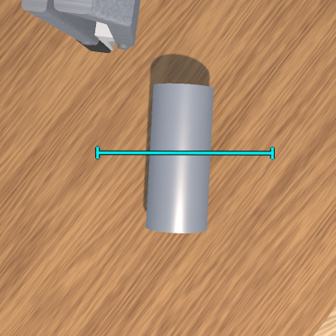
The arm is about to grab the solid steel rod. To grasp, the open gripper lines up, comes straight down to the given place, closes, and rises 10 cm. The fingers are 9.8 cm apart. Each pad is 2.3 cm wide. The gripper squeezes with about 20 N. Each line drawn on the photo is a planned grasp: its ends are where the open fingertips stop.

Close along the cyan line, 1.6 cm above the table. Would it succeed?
Yes
